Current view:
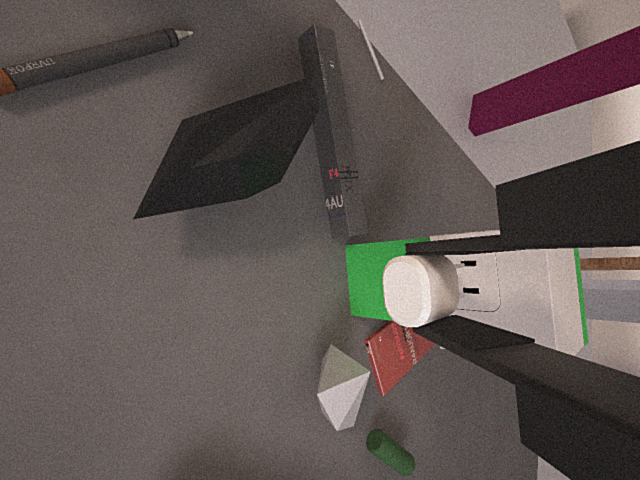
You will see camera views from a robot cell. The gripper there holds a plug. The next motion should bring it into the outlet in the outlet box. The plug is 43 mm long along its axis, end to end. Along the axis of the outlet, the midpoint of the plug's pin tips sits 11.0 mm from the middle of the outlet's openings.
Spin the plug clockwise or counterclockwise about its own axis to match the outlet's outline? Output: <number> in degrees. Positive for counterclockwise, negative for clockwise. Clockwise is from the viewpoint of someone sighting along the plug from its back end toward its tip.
0
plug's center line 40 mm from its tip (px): (407, 290)
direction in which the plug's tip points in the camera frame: [0.75, -0.02, 0.66]
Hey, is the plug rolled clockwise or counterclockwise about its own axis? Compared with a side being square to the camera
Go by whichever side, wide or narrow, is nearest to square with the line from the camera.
clockwise
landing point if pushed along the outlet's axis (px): (470, 277)
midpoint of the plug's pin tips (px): (459, 279)
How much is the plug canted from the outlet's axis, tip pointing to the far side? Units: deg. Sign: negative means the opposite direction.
+1
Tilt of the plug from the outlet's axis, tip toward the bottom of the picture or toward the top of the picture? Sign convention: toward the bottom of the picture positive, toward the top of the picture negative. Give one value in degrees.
0
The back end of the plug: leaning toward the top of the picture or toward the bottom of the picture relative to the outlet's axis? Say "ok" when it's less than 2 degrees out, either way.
ok
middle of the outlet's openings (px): (469, 277)
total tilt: 1 degree
